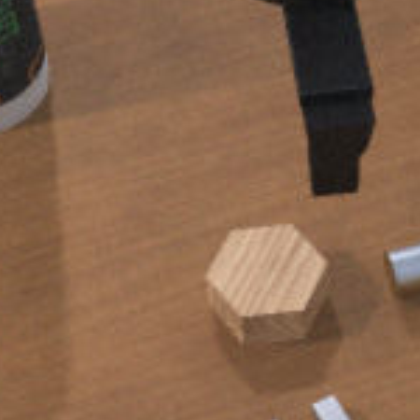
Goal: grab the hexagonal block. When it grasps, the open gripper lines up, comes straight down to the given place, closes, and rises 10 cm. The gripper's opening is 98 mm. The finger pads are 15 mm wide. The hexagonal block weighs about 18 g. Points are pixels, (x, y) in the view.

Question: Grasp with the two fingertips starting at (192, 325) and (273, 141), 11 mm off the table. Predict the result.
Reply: A finger catches its edge, and pushes it aside.
